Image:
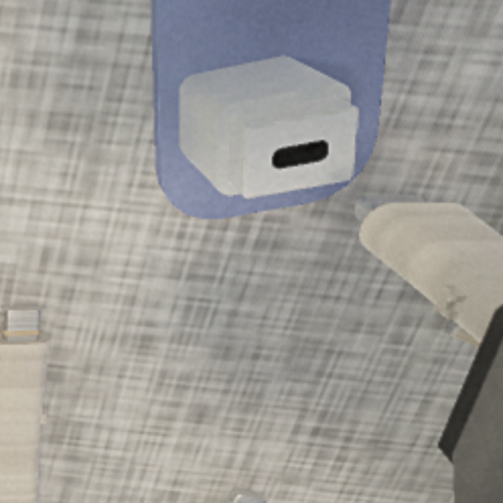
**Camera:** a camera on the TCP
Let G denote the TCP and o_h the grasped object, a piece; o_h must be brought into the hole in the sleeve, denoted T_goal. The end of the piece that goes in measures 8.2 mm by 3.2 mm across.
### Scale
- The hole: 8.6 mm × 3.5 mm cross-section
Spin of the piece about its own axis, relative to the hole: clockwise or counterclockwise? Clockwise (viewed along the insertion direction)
Clockwise
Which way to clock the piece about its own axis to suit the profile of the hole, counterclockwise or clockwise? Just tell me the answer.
Counterclockwise
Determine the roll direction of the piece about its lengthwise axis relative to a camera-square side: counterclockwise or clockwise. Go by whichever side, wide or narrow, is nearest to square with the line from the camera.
Counterclockwise
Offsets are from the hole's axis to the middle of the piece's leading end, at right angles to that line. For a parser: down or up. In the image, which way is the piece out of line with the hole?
up
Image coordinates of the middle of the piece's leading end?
(386, 206)
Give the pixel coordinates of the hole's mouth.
(300, 154)
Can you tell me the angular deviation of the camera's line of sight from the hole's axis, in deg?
27
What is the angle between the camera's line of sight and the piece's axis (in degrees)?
34
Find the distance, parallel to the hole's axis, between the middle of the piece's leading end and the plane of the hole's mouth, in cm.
2.98 cm
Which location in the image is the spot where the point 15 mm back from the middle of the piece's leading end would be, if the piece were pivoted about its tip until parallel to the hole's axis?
(443, 246)
